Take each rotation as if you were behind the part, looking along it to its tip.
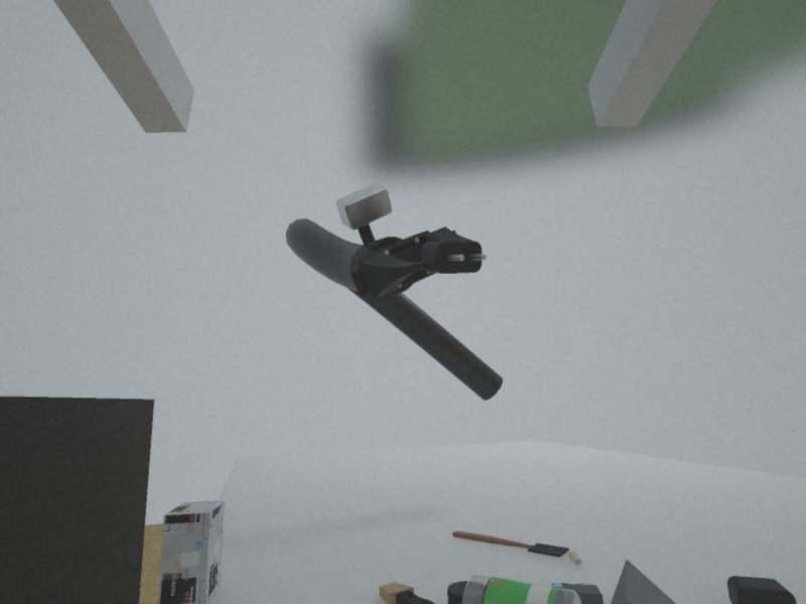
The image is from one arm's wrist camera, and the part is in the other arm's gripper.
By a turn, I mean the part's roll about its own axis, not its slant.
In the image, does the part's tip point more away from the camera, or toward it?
toward
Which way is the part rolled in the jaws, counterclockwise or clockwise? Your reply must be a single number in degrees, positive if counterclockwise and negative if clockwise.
19.3
